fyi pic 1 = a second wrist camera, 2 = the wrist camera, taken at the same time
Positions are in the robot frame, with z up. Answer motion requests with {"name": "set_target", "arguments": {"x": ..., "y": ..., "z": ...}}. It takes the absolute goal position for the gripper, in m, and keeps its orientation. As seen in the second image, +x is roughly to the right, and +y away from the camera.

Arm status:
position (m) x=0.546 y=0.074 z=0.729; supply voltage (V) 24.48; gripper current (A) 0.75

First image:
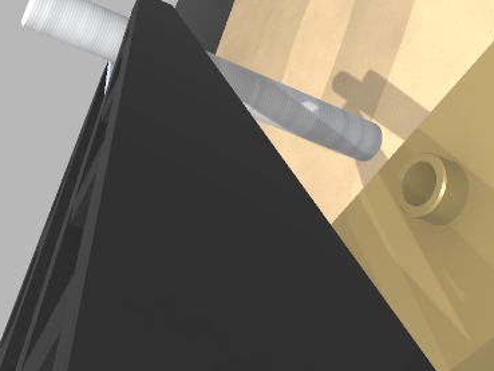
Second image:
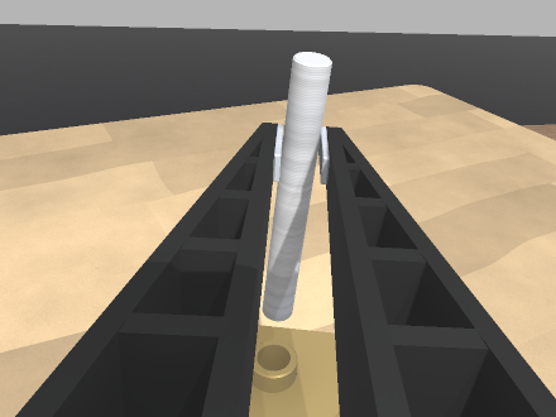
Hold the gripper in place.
{"name": "set_target", "arguments": {"x": 0.546, "y": 0.074, "z": 0.729}}

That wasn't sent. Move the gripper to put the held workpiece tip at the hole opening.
{"name": "set_target", "arguments": {"x": 0.545, "y": 0.065, "z": 0.721}}
